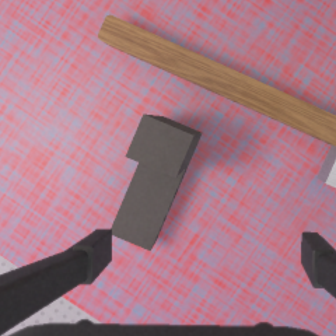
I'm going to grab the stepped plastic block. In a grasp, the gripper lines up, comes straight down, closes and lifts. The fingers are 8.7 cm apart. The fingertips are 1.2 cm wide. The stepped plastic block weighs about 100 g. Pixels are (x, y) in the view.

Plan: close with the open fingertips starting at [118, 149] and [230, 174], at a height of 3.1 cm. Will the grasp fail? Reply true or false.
false
